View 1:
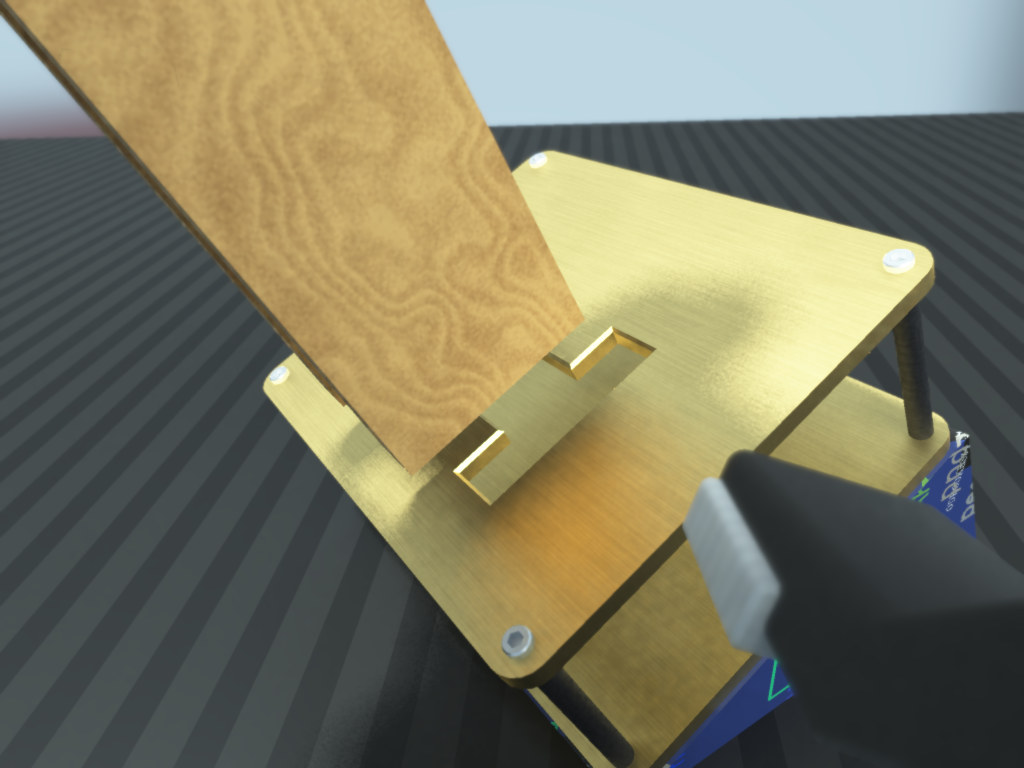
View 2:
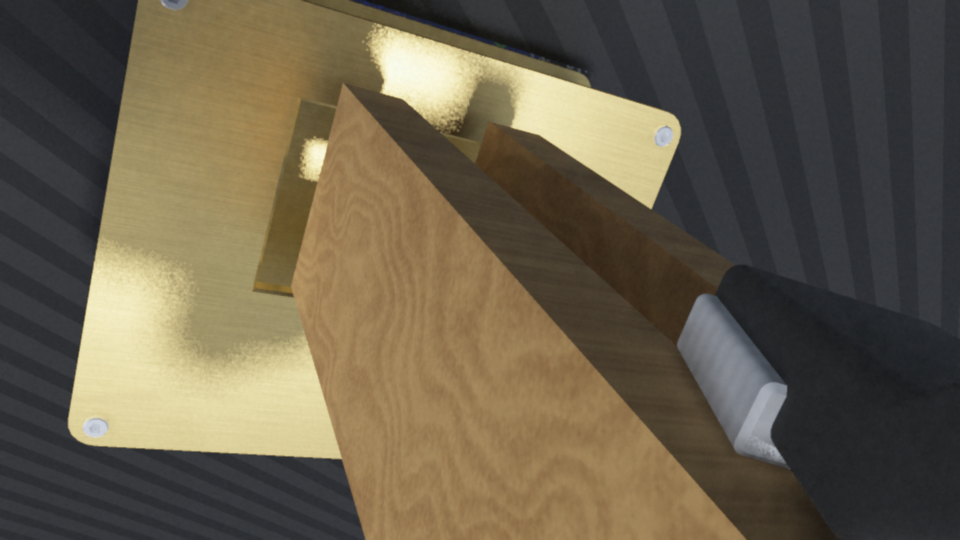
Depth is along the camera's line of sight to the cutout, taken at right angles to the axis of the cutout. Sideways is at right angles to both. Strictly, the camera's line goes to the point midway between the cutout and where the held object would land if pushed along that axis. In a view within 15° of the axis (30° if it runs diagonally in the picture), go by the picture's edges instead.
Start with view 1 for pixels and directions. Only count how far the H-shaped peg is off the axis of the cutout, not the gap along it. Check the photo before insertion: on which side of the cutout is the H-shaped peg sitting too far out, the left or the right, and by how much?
The left, 8 mm

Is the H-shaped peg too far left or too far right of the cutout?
left

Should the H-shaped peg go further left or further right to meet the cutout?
right
